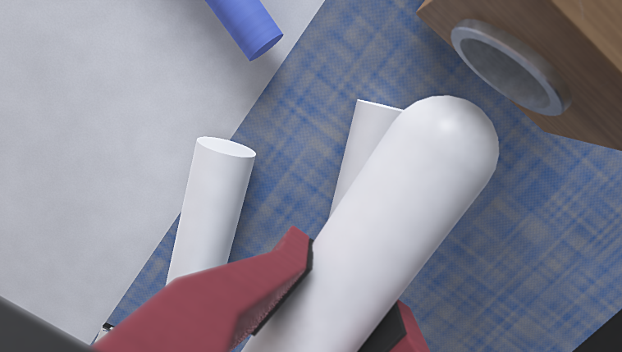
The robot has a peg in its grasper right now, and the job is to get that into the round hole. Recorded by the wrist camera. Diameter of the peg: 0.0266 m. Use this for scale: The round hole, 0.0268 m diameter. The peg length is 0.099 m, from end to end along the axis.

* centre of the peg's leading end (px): (472, 105)
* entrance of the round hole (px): (502, 74)
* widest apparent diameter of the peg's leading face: 23 px
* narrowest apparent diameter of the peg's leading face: 3 px
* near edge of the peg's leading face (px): (473, 103)
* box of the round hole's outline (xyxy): [460, 38, 550, 108]
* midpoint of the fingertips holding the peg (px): (328, 297)
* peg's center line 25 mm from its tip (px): (410, 192)
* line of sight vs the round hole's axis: 75°
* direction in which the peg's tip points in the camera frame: [0.53, -0.81, -0.25]
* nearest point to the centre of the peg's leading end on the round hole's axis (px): (470, 111)
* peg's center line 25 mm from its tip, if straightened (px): (401, 186)
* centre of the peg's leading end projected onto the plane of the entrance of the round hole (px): (508, 64)
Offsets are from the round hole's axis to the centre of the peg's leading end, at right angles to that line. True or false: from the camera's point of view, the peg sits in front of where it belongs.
True
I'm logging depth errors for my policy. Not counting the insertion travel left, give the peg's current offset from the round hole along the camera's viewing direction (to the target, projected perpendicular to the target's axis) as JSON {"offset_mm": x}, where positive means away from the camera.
{"offset_mm": -8.8}
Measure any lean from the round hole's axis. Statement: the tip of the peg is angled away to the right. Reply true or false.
false
